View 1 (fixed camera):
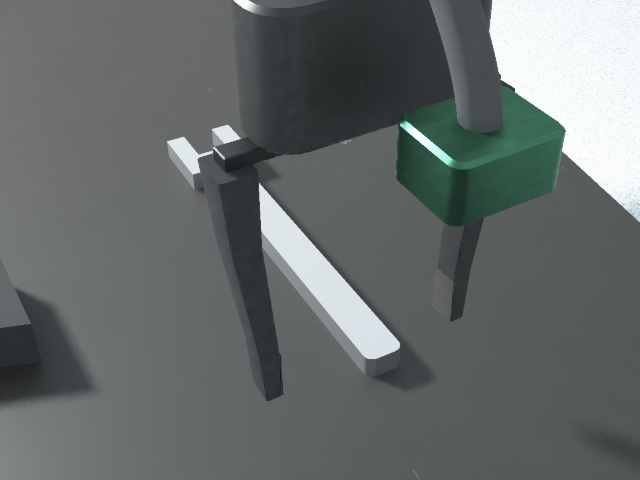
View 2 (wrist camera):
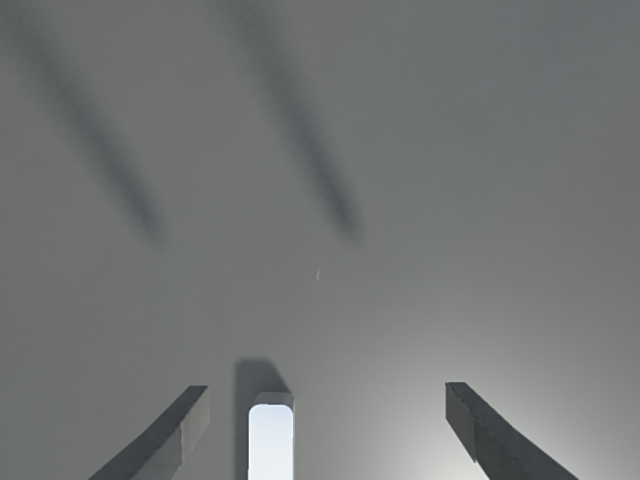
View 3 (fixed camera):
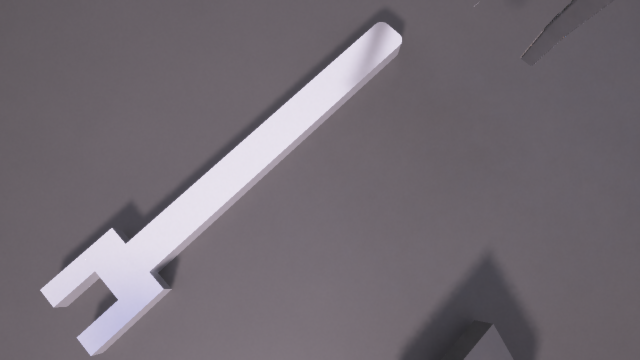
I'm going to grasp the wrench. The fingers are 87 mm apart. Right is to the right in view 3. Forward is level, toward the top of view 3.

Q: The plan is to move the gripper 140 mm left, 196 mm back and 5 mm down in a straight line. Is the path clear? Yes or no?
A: Yes
